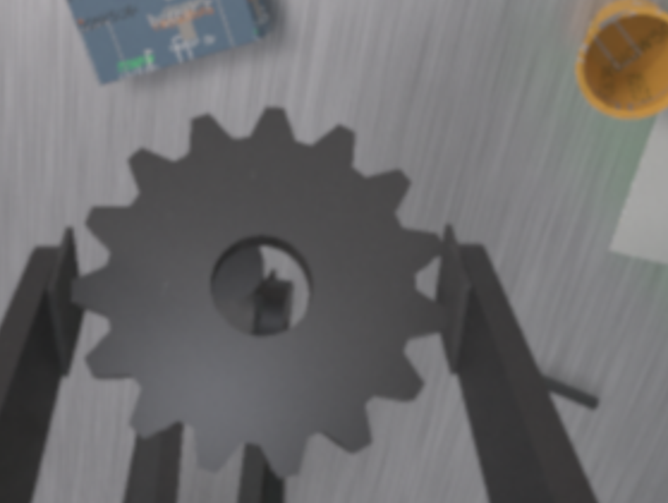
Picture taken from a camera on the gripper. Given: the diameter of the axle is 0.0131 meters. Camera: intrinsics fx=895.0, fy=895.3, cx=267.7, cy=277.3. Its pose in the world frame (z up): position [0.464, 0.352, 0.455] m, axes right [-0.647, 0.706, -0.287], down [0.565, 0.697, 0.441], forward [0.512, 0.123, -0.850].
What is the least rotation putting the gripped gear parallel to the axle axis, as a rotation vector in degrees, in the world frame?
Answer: [2, 1, 2]
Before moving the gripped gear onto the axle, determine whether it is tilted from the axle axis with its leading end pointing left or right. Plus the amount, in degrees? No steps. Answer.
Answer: 2° left
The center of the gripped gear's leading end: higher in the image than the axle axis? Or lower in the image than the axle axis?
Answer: lower
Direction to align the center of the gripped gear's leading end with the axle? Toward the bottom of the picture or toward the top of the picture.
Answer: up
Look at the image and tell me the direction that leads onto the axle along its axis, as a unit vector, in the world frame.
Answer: [0.62, 0.25, -0.74]
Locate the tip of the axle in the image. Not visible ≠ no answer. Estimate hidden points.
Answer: (227, 264)
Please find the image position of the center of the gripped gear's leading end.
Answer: (259, 293)
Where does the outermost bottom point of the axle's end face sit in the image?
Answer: (227, 300)
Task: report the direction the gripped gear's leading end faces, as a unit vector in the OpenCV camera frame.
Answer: [-0.04, 0.18, 0.98]
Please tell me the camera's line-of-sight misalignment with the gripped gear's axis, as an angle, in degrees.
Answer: 10
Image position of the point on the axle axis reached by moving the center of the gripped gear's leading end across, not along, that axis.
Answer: (226, 255)
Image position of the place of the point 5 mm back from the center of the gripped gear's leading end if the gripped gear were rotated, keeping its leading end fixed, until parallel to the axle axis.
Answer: (259, 288)
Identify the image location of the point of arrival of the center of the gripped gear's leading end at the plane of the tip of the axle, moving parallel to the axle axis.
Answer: (259, 301)
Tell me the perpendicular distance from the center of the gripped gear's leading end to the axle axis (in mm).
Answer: 8.8
